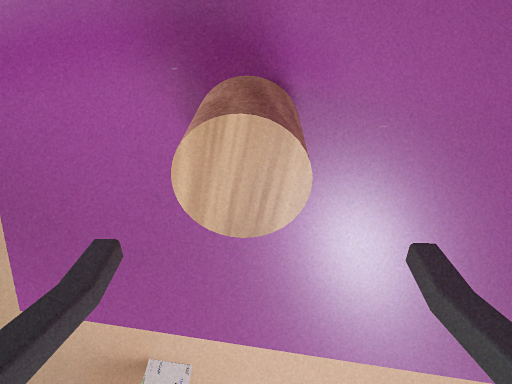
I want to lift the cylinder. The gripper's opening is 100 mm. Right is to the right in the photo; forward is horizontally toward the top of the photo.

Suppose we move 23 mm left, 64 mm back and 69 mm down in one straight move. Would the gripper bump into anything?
No.

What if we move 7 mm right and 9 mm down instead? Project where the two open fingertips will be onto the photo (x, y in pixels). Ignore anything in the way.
(147, 233) and (416, 236)

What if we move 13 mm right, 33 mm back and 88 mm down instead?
(203, 197) and (366, 199)
